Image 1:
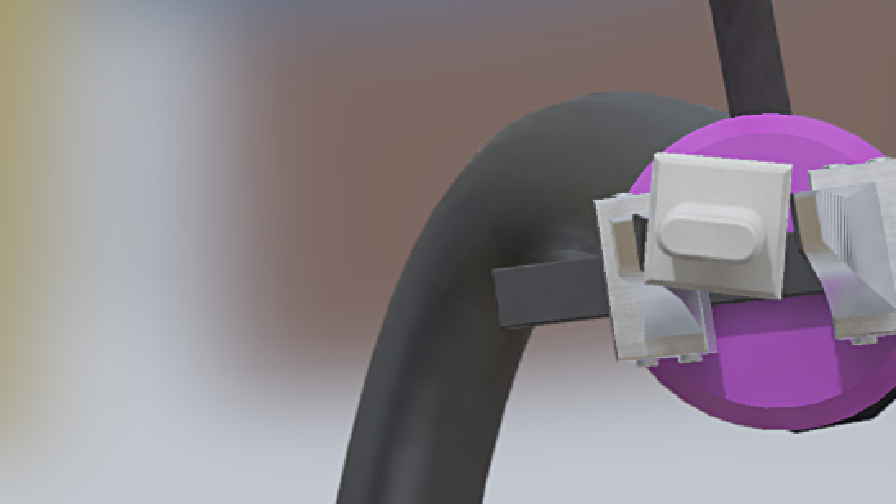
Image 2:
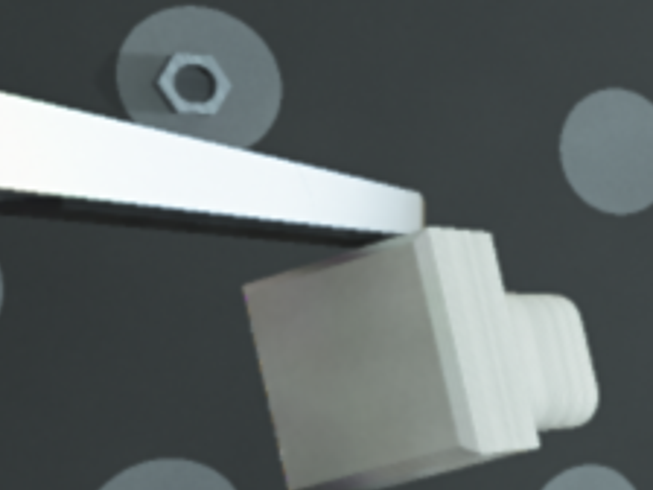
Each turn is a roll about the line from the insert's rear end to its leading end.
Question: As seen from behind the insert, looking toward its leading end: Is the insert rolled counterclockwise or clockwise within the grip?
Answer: counterclockwise
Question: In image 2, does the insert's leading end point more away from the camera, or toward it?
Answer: away
